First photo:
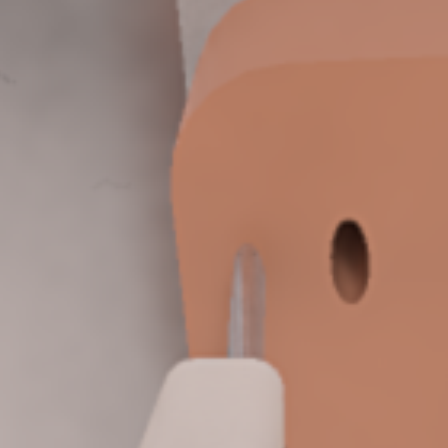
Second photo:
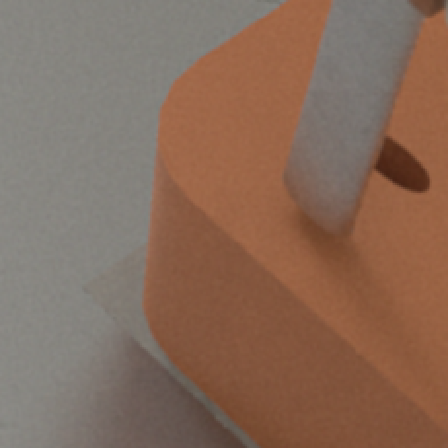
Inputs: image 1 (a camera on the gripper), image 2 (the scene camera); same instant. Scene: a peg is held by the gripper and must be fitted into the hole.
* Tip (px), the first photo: [249, 281]
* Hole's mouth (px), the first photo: [350, 262]
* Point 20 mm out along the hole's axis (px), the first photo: [350, 369]
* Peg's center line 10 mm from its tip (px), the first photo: [246, 340]
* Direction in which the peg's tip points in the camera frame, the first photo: [-0.02, -0.60, 0.80]
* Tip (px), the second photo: [317, 203]
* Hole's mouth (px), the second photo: [390, 159]
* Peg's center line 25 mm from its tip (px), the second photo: [377, 9]
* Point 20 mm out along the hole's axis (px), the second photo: [425, 1]
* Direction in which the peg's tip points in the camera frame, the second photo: [0.04, 0.53, 0.84]
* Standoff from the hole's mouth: 2 mm
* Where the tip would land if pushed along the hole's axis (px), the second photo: [314, 219]
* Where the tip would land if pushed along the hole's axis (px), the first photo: [250, 271]
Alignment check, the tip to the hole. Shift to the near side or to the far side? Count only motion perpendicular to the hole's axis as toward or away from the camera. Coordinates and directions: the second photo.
Far side
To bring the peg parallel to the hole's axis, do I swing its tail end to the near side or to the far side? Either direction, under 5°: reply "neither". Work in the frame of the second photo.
neither
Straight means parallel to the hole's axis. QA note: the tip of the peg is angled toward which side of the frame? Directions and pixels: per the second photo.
Left
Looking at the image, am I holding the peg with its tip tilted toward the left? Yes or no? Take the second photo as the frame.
Yes
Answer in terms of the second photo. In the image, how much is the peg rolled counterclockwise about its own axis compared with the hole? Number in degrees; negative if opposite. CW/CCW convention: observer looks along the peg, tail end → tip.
-2
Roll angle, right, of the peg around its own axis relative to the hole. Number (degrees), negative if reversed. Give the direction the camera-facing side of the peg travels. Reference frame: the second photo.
-2
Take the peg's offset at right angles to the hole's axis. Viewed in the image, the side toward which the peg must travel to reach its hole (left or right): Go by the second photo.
Right
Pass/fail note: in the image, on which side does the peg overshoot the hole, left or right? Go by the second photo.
Left
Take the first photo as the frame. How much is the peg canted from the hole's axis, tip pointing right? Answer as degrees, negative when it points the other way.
-2
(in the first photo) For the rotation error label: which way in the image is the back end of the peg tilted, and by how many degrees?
Right, 2°
